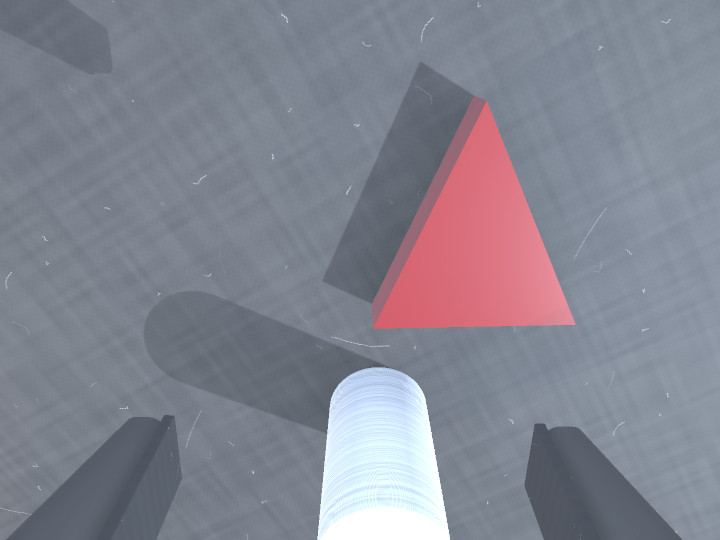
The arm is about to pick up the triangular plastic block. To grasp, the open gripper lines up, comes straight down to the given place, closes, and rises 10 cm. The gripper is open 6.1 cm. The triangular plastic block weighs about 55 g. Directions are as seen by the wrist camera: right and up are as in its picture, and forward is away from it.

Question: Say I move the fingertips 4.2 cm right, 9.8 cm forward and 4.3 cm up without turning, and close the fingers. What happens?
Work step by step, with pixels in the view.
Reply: Open fingertips: (388, 235) and (562, 239)
Their height above the table: 1.6 cm
Way in: clear.
The fingers overlap it by 0.5 cm from their tips.
Width at the pads: 4.9 cm
Once gripped, the pads press on it about 25° from head-on.
Weight: about 55 g
Center of mass: (472, 248), 0.6 cm horizontally from the middle of where it's gripped
The pads can hold that.
Answer: It's held firmly, and lifts cleanly.

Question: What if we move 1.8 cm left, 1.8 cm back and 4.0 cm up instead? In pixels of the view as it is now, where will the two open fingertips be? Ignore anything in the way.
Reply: (6, 208) and (437, 218)
